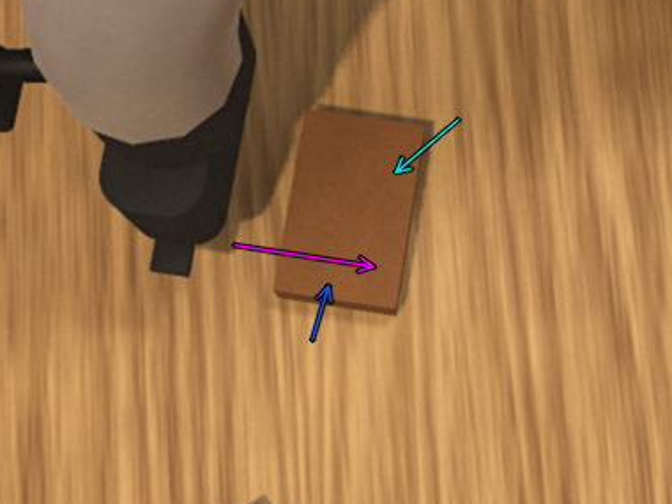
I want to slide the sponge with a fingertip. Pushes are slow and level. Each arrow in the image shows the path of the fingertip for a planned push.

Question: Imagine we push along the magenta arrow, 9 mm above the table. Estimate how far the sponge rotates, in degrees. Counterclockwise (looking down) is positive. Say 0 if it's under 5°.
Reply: 38
